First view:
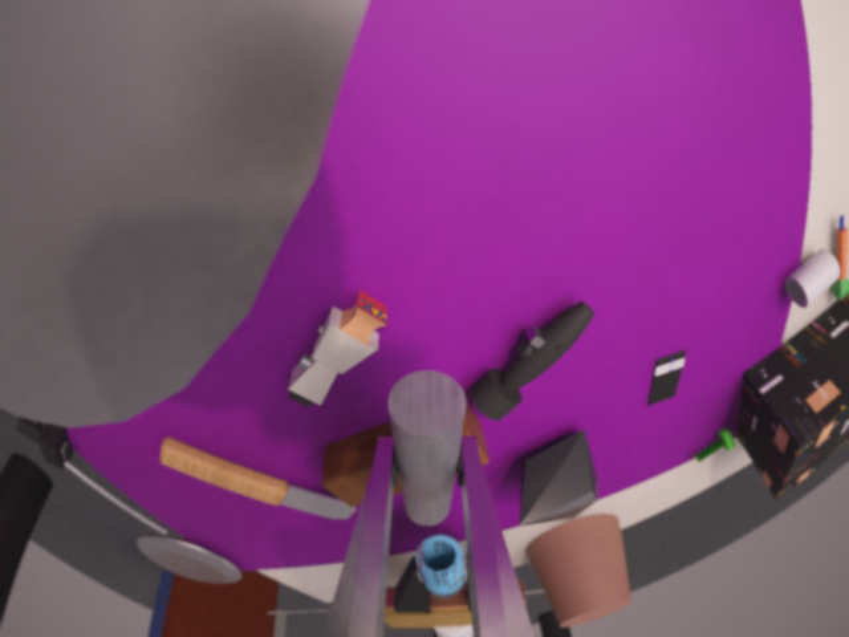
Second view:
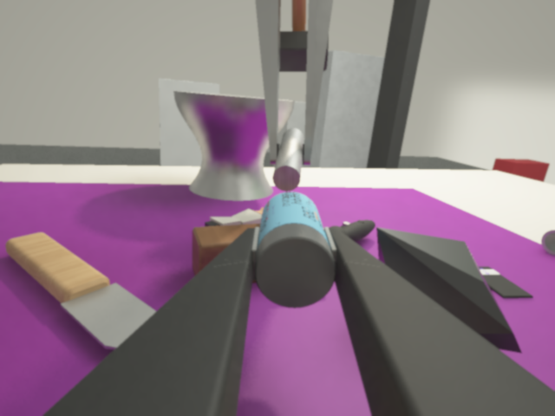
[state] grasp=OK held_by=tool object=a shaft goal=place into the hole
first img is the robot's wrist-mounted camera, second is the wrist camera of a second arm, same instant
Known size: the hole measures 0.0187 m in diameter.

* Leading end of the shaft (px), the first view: (427, 504)
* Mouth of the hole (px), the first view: (439, 555)
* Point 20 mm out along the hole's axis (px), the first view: (436, 542)
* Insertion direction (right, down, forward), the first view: [0.10, 0.81, 0.58]
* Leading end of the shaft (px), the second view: (286, 178)
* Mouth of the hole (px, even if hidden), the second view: (289, 218)
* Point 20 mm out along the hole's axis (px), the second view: (288, 205)
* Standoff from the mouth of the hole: 67.8 mm
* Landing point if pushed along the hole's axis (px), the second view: (290, 215)
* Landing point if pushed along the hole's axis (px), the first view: (439, 558)
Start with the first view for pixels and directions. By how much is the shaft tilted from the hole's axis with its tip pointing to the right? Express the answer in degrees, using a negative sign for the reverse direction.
-3
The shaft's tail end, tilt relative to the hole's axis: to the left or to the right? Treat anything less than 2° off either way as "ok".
Right
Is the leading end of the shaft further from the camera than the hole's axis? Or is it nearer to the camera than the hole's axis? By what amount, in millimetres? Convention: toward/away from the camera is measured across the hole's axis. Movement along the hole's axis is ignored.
Nearer, 1.9 mm
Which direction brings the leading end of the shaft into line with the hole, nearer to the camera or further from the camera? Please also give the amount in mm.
Further, 1.9 mm
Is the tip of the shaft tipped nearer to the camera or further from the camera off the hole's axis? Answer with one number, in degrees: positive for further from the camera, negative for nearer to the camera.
+11
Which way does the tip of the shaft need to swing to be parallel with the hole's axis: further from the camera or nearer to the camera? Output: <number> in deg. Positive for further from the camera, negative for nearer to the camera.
-11
